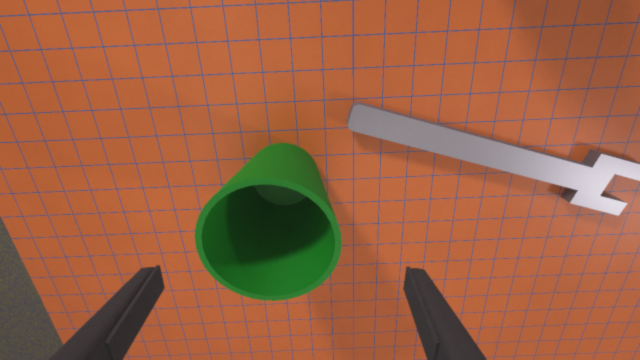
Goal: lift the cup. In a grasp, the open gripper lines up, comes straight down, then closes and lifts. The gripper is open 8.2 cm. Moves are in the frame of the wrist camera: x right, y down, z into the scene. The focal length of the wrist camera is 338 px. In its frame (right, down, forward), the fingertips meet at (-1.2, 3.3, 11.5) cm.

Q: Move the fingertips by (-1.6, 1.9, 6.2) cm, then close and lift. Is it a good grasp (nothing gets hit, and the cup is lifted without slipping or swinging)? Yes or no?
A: No

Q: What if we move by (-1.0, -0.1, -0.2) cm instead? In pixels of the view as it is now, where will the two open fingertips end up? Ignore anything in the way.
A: (130, 275) and (376, 276)

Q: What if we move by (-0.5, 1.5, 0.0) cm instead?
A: (148, 320) and (390, 321)
